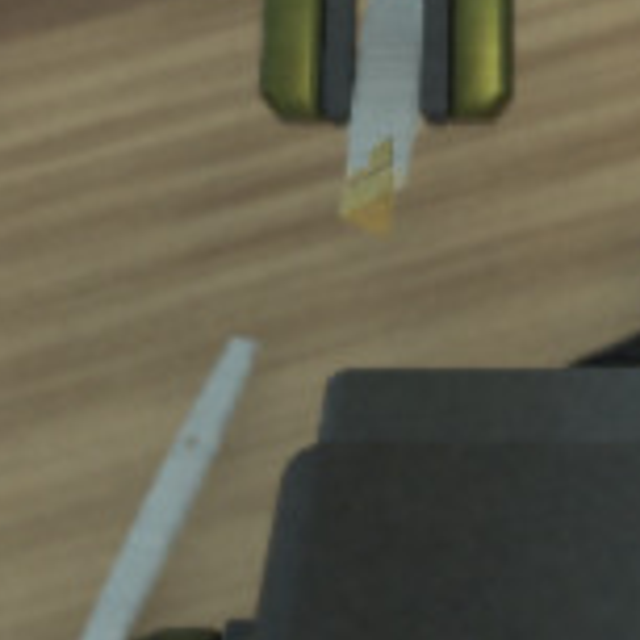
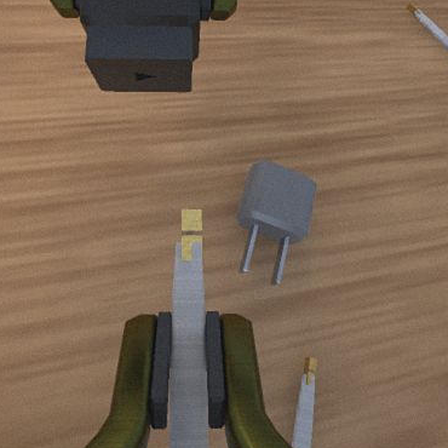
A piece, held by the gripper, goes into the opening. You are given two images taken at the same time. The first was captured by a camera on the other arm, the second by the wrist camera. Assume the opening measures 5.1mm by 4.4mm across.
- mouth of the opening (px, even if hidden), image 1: [501, 506]
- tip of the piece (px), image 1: [371, 215]
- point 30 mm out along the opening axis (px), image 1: [501, 236]
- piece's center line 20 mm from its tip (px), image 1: [387, 96]
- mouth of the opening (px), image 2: [142, 77]
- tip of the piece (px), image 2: [188, 209]
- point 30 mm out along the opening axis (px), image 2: [136, 228]
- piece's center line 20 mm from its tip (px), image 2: [188, 330]
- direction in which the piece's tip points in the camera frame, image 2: [-0.01, -0.96, 0.28]
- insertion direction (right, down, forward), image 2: [0.00, -0.96, 0.28]
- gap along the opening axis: 27 mm
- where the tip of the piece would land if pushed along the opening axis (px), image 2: [189, 71]
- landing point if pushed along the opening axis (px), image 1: [336, 455]

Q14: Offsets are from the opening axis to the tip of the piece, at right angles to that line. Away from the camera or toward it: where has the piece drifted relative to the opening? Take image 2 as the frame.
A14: Toward it

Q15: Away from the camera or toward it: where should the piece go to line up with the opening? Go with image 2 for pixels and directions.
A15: Away from it

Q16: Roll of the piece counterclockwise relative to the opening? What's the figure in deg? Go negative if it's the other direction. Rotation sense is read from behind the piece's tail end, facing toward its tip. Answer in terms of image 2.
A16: 0

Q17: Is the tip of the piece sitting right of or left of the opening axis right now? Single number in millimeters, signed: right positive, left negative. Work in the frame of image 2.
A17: 9

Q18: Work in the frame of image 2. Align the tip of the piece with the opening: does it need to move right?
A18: no

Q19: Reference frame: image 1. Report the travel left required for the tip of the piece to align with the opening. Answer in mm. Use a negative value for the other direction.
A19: -10

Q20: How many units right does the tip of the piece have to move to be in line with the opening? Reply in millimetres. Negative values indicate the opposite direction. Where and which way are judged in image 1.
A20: 10
